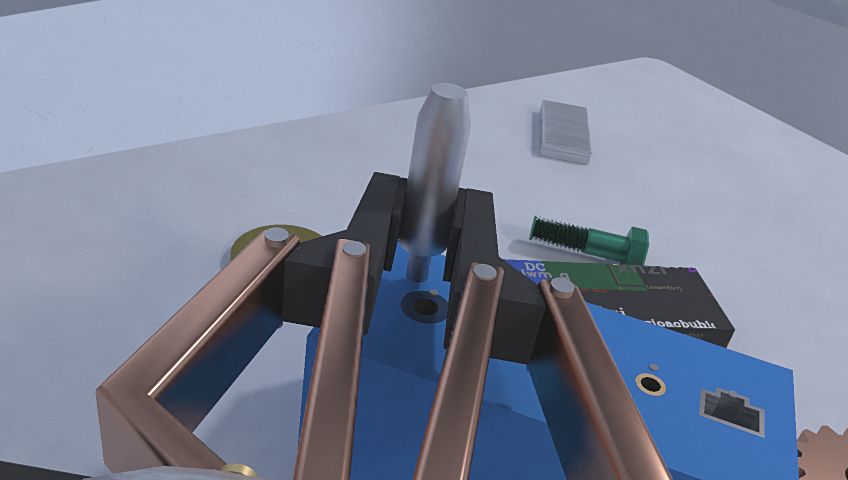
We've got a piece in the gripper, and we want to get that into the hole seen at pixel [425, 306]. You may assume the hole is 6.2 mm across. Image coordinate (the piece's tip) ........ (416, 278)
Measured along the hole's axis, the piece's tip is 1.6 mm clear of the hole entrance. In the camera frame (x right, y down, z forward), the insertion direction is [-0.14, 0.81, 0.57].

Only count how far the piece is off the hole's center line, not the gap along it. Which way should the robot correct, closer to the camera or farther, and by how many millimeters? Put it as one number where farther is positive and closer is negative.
-8.3 mm
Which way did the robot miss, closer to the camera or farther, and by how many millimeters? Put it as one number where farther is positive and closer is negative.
+8.3 mm
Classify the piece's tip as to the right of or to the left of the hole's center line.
Left
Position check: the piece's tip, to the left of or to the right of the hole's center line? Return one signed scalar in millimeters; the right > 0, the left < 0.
-3.4
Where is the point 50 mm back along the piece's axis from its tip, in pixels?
(449, 91)
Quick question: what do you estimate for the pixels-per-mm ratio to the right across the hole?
4.2
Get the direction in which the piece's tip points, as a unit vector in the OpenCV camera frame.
[-0.14, 0.81, 0.57]
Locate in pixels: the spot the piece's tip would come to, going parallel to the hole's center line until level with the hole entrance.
(415, 283)
